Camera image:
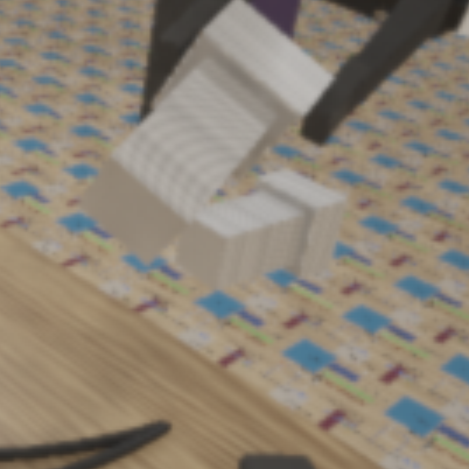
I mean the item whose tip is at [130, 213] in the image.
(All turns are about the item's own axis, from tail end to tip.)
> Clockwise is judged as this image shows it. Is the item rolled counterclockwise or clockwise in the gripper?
clockwise
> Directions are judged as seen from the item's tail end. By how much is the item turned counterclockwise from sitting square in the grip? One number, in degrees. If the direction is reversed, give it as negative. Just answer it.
+21
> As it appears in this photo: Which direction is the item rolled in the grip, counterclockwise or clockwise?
clockwise
